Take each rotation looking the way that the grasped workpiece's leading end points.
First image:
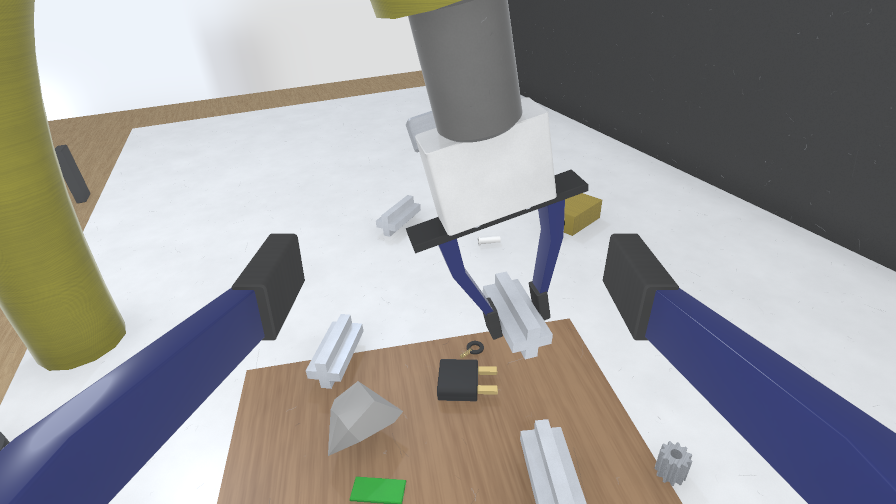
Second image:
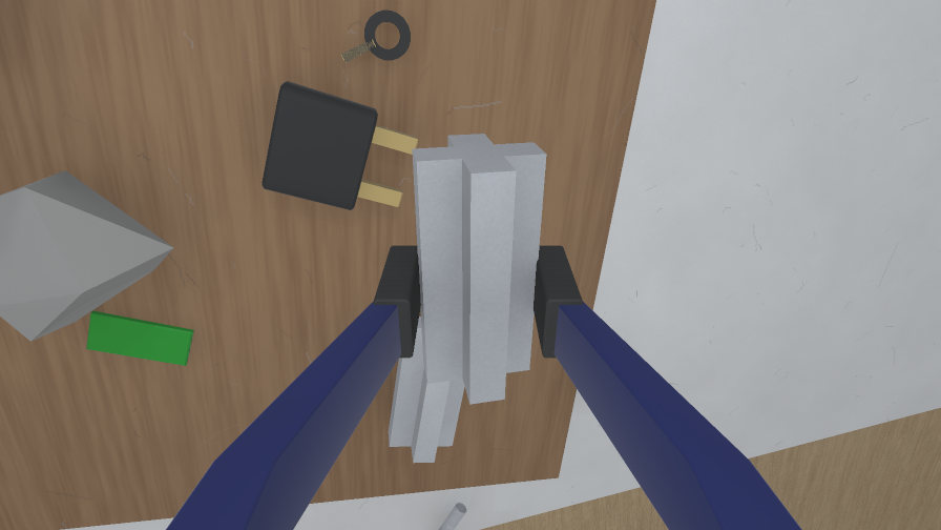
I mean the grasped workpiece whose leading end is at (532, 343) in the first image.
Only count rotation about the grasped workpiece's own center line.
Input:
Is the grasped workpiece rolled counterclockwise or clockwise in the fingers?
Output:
counterclockwise

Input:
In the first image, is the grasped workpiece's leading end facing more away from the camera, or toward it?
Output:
toward
